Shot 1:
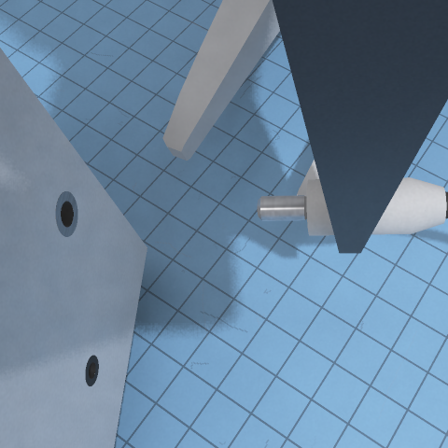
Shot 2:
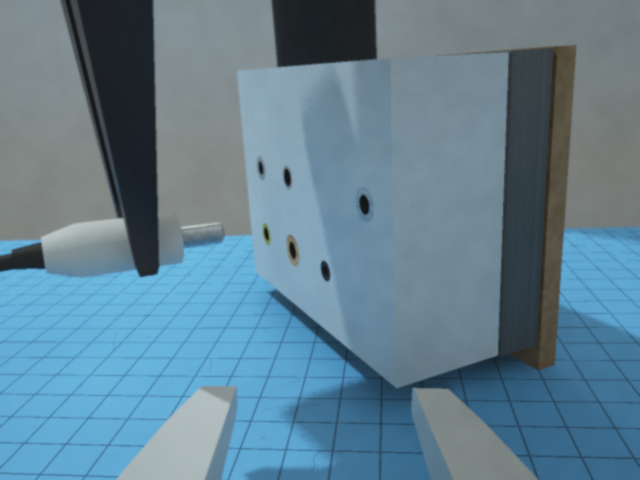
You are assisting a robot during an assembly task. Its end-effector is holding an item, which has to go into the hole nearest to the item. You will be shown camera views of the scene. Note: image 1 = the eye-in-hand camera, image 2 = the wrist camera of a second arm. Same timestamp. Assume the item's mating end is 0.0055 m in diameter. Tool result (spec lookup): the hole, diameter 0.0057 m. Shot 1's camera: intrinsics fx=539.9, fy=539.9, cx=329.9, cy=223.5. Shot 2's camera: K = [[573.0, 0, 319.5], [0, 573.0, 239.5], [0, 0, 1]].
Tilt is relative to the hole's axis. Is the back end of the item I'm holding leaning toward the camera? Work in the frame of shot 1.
Yes.
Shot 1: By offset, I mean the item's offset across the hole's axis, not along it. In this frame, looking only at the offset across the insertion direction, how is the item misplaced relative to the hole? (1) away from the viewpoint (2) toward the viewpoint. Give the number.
1
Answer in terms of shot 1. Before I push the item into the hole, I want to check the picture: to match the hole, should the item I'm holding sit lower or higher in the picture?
lower
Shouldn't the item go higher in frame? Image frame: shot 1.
No
